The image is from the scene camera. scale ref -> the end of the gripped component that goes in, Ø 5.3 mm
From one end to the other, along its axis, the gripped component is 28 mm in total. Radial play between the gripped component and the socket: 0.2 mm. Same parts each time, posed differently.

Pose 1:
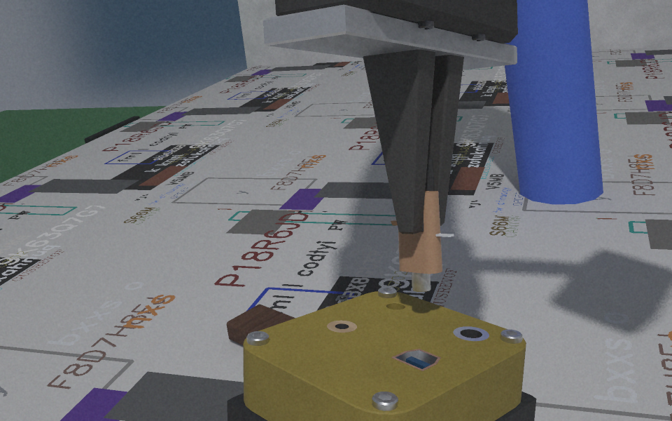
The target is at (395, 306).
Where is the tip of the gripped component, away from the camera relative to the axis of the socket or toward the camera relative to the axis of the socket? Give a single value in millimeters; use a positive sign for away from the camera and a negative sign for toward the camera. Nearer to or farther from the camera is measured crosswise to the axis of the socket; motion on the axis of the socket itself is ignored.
-9.2

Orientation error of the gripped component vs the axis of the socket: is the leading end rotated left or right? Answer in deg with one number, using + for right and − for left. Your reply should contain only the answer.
+5

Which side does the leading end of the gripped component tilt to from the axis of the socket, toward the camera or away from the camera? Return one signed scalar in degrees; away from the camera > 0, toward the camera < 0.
-8
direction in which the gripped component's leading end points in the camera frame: [0.05, 0.99, 0.10]

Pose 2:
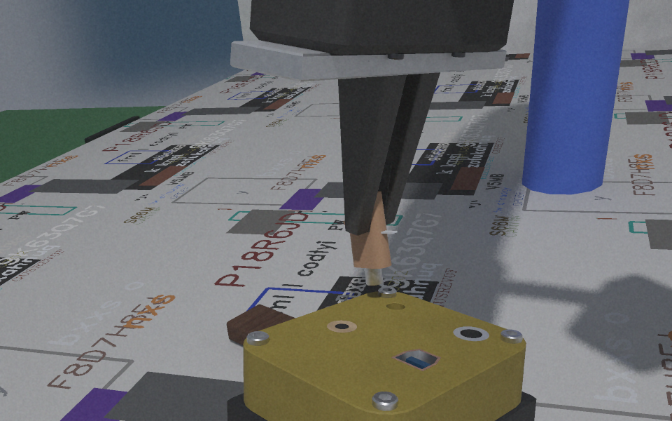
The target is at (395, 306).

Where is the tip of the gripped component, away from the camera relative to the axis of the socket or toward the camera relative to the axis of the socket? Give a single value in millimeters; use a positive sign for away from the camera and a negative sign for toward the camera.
+4.2

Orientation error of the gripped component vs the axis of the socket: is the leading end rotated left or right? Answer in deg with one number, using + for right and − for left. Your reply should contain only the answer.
+9

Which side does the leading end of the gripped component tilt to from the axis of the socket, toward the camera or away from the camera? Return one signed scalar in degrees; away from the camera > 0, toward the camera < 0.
-6
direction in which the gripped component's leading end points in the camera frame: [0.13, 0.98, 0.12]

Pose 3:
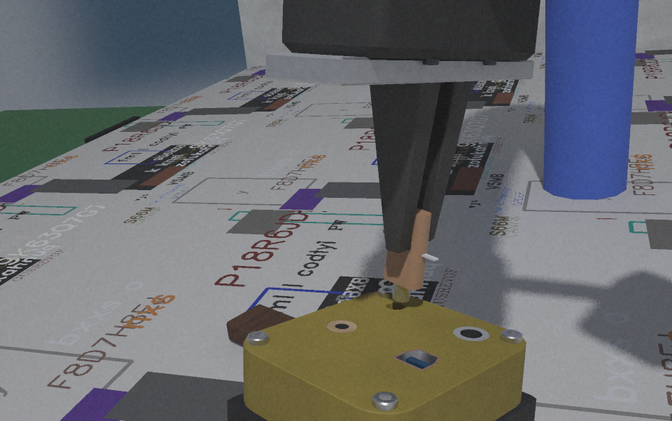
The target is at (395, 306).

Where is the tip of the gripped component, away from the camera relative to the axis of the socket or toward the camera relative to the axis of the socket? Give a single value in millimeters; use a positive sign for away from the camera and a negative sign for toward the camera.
-0.3

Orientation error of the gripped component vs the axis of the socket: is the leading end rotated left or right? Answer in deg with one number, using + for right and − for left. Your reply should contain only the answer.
-4

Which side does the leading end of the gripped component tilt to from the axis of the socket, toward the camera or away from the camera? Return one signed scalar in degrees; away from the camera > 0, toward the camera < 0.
+2
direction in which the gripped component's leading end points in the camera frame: [-0.09, 0.96, 0.28]

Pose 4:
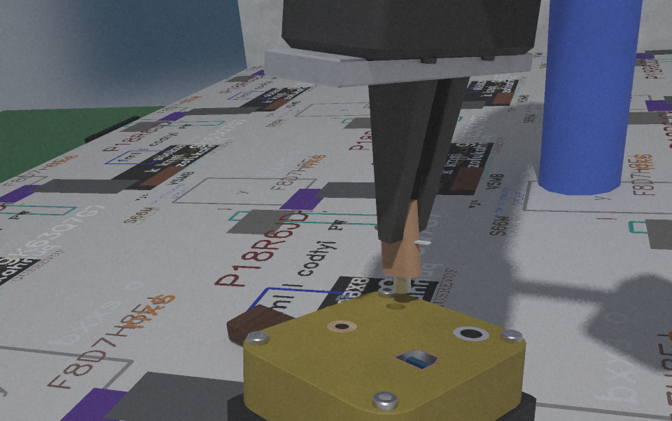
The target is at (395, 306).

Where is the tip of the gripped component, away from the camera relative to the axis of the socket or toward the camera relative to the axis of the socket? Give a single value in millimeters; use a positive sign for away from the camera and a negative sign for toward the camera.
+2.4

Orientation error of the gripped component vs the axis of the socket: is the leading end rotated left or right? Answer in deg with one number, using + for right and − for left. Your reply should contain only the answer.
+5

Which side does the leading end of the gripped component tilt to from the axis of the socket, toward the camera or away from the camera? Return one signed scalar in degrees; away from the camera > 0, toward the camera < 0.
-4
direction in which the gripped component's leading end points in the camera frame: [0.07, 0.98, 0.17]

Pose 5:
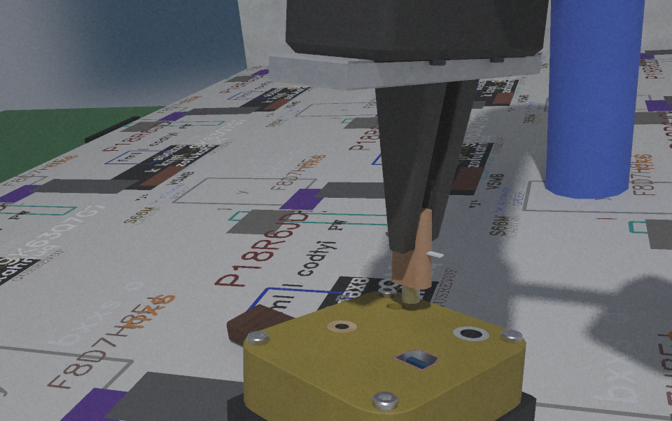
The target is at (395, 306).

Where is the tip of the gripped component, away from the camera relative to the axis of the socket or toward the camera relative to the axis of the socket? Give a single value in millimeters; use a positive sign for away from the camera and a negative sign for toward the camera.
-3.1

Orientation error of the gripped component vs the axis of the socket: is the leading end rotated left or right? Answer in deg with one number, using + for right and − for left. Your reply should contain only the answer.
+2

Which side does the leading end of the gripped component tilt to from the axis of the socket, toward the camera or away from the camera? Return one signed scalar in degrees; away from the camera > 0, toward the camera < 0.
0
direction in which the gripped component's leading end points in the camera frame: [0.01, 0.97, 0.24]
